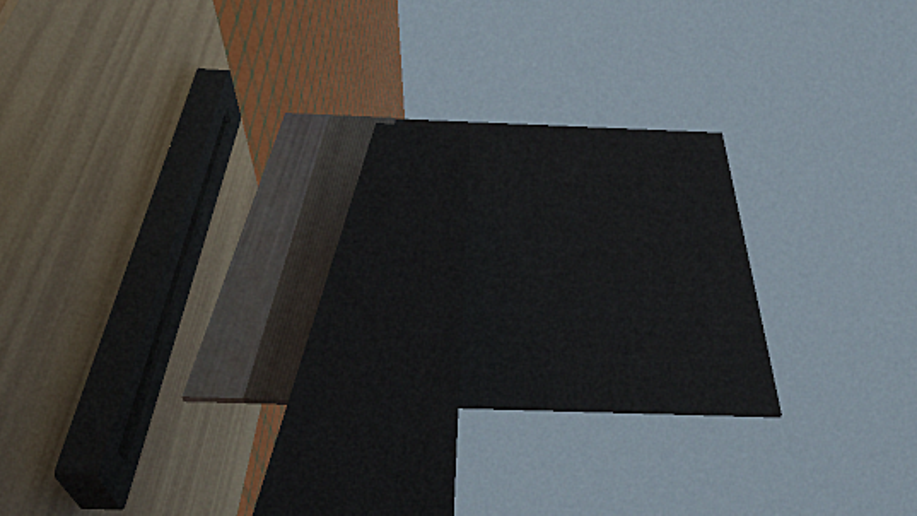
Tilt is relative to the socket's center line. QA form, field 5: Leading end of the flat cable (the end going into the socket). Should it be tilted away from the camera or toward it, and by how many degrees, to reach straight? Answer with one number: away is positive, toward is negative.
-2°

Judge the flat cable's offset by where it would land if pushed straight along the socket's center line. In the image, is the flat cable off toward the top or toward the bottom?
Top

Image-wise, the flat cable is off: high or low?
High

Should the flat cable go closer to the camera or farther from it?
Farther
